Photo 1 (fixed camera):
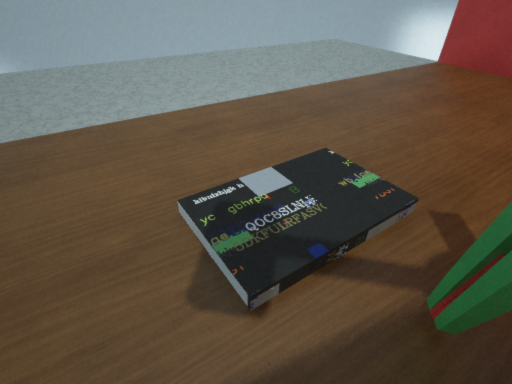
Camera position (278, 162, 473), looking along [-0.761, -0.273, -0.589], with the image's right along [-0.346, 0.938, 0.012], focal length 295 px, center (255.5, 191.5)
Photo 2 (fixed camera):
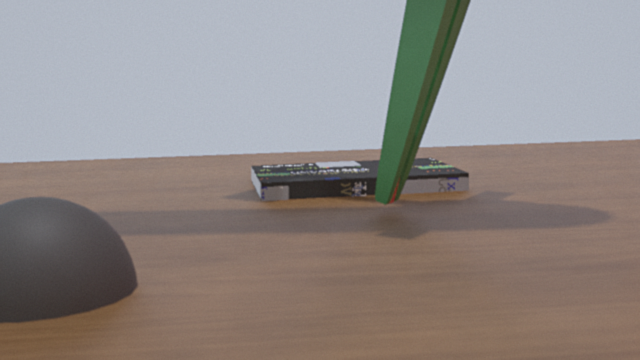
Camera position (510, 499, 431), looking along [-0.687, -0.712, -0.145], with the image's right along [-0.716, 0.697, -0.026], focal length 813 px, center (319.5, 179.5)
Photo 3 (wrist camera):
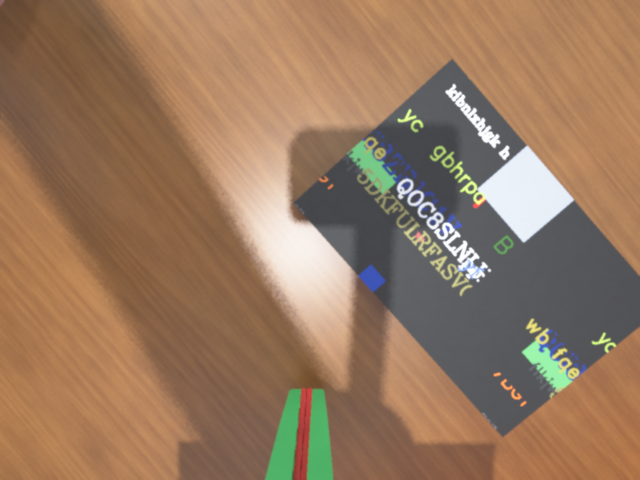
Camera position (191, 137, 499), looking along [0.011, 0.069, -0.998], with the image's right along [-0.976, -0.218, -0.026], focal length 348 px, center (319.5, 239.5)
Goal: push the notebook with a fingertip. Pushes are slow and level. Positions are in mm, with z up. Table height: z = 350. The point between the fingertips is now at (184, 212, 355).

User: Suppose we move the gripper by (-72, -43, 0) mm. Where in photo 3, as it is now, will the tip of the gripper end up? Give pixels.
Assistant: (497, 335)

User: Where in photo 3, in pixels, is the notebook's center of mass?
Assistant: (472, 252)

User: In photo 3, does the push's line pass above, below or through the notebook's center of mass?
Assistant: Below it

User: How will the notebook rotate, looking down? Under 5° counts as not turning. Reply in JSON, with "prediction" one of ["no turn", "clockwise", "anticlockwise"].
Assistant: {"prediction": "anticlockwise"}

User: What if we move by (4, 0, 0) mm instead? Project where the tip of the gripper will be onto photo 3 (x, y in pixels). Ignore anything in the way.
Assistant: (297, 391)
